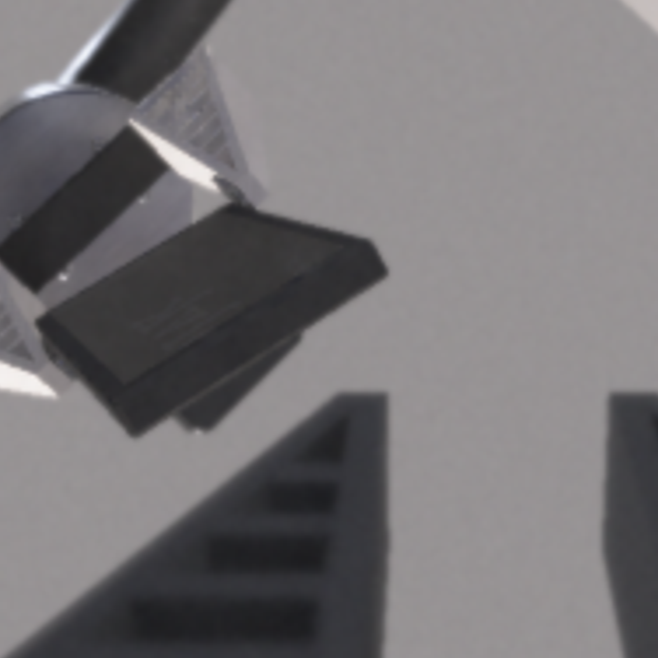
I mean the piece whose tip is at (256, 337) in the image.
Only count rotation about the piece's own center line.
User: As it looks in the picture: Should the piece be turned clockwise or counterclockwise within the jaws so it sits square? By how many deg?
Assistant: counterclockwise, 13 degrees
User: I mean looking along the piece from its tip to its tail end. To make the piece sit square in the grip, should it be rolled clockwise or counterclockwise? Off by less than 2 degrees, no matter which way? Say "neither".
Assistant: counterclockwise
